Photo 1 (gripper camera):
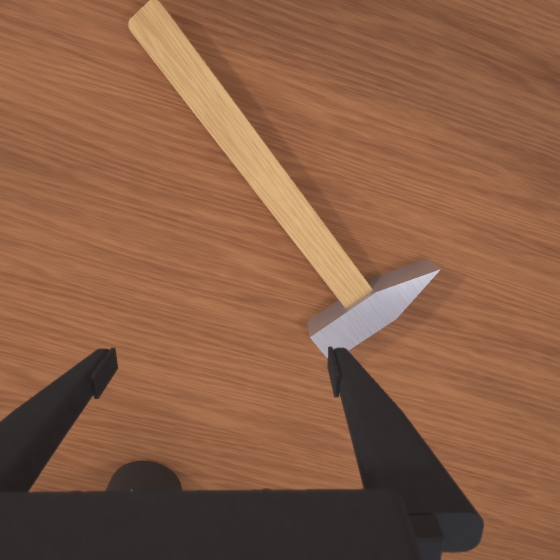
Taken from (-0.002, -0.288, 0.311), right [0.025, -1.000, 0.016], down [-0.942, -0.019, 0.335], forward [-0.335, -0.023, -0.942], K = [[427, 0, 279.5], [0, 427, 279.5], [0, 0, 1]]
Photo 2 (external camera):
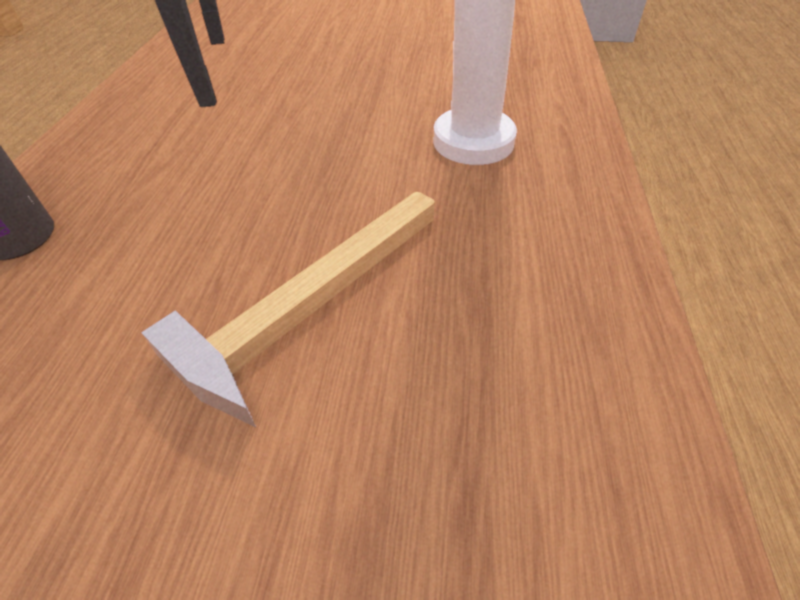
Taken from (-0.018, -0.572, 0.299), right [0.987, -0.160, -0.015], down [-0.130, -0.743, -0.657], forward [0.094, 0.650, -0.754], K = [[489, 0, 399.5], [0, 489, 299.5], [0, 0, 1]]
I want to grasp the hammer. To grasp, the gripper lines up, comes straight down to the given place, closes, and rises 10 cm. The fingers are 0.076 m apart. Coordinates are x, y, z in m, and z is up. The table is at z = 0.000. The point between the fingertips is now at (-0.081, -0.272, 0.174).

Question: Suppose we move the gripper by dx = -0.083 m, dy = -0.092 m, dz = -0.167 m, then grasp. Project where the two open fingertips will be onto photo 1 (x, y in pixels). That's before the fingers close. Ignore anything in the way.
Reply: (315, 345) and (409, 345)

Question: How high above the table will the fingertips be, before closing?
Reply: 0.008 m

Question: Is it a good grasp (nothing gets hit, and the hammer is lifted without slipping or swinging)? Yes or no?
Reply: No

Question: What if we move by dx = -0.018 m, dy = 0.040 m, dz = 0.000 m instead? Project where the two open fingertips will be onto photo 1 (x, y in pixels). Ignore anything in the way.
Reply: (14, 399) and (218, 397)
